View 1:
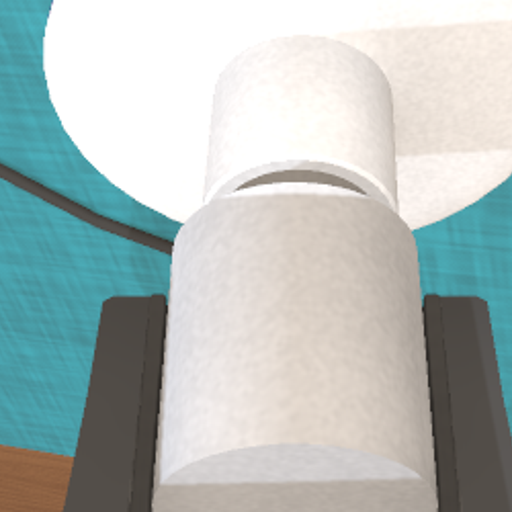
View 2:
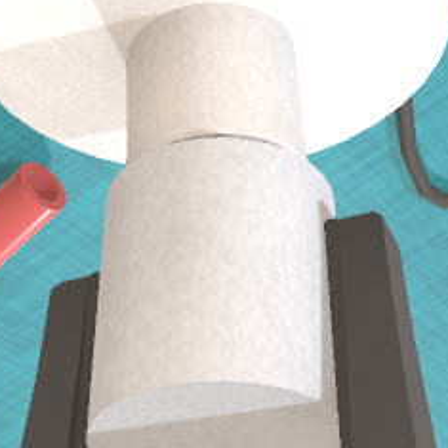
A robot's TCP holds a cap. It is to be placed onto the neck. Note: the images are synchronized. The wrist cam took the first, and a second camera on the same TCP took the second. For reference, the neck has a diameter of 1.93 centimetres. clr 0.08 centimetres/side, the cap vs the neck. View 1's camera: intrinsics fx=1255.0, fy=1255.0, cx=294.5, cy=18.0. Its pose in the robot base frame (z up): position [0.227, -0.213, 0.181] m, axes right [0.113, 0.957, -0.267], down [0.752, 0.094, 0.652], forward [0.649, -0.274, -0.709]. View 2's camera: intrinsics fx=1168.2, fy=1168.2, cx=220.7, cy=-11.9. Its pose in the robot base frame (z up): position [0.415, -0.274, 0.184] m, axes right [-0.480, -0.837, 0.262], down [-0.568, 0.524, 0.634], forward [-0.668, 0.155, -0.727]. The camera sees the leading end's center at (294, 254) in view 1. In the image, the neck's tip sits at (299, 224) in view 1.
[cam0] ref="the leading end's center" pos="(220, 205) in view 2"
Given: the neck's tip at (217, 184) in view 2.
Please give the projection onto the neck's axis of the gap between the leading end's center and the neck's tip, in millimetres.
3.1
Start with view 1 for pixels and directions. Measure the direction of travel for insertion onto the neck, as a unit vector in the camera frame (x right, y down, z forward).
[0.02, -0.66, 0.76]
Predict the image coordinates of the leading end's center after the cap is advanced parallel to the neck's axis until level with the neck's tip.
(295, 229)
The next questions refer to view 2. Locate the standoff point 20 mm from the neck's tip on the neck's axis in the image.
(227, 367)
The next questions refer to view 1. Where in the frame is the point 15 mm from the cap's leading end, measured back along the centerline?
(294, 398)
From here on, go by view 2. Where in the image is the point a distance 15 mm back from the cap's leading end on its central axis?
(219, 339)
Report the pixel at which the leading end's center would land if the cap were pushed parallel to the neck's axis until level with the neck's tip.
(218, 179)
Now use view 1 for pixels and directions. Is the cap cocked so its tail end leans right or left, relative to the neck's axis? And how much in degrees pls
1.3 degrees right
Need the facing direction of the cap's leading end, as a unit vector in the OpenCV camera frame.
[0.00, -0.71, 0.71]
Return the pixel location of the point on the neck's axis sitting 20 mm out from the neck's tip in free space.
(295, 406)
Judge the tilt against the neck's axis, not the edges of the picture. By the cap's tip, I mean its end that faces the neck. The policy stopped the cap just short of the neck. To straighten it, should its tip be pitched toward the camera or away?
Its tip should be pitched away from the camera.
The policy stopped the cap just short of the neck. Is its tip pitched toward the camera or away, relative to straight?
Its tip is pitched toward the camera.
